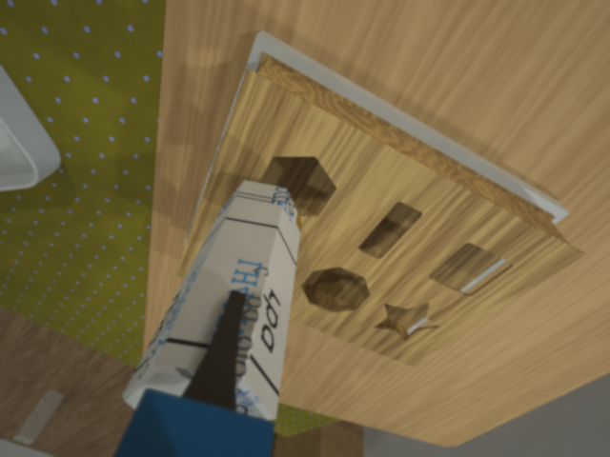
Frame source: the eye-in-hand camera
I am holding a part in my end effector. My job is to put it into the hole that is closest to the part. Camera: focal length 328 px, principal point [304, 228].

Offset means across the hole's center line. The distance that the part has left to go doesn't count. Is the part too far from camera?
Yes
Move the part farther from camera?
No
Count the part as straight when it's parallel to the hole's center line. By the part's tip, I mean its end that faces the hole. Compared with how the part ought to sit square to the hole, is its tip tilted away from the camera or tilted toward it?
Away from the camera
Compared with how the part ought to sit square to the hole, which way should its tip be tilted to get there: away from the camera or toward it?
Toward it
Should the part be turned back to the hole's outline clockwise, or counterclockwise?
counterclockwise
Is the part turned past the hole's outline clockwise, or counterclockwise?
clockwise
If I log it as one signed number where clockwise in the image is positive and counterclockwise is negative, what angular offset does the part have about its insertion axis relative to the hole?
13°
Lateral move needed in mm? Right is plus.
13.1 mm
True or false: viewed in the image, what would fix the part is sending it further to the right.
True
